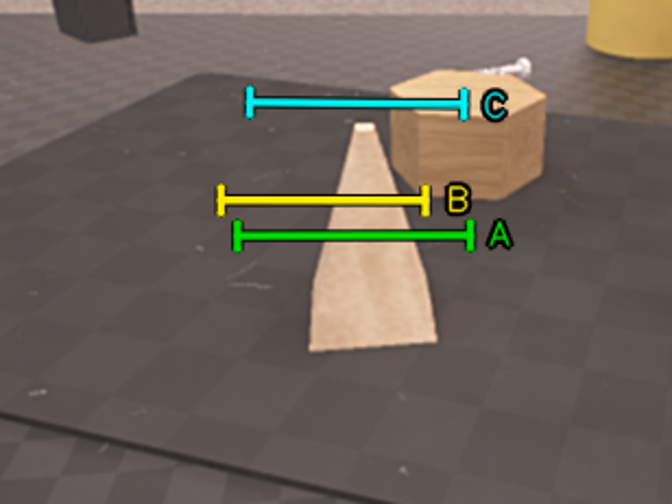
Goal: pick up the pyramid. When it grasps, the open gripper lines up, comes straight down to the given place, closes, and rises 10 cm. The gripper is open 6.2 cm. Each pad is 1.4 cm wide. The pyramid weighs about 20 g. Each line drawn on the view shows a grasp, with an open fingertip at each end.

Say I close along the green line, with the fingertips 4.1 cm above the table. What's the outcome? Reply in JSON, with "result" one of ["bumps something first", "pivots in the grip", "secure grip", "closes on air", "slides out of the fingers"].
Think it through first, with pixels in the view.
Open fingertips: [237, 235] and [470, 235]
Way in: clear.
Between the pads: nothing. They close 0.9 cm to the side of it.
Answer: {"result": "closes on air"}
